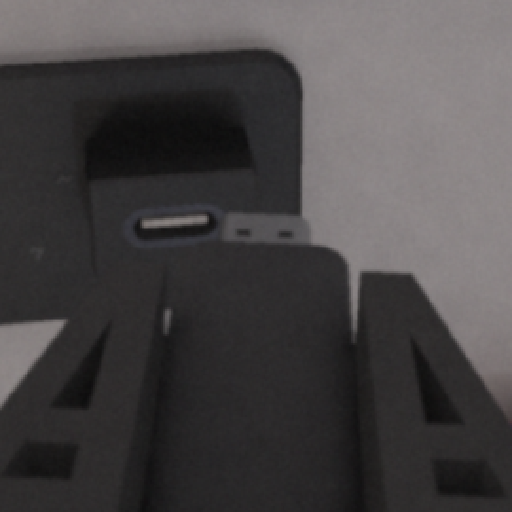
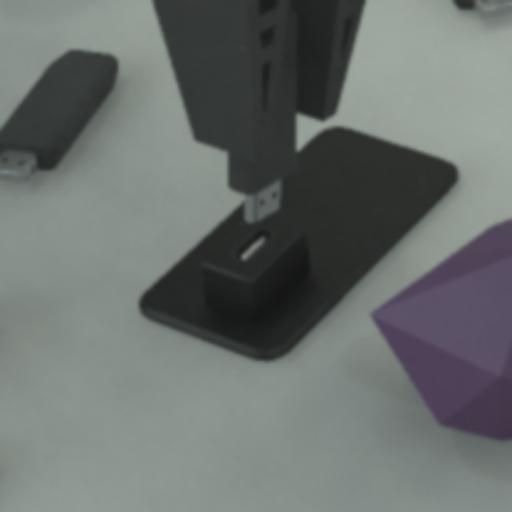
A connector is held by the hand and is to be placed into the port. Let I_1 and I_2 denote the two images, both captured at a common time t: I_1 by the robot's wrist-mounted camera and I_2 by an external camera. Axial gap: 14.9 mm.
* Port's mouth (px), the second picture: (253, 244)
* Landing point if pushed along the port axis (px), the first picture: (242, 145)
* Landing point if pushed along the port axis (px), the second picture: (270, 281)
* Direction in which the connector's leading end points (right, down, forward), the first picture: [0.02, -0.45, 0.89]
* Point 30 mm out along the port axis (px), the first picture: (207, 422)
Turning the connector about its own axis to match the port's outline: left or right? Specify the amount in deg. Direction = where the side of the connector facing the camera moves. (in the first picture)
Left, 1.9°
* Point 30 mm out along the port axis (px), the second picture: (237, 107)
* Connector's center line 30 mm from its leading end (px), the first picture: (254, 466)
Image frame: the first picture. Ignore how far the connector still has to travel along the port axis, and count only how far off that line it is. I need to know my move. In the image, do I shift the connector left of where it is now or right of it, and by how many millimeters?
Left of it, 8.5 mm
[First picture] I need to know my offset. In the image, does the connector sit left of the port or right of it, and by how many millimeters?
Right of it, 8.5 mm
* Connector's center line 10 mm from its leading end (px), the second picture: (262, 162)
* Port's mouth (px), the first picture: (175, 225)
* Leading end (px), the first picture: (264, 224)
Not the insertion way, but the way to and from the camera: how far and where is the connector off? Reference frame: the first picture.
7.6 mm too close to the camera
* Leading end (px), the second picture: (262, 213)
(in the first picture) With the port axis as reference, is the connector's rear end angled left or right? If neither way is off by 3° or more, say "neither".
Left
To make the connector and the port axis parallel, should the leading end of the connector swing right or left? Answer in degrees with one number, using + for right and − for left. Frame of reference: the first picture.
-10.1
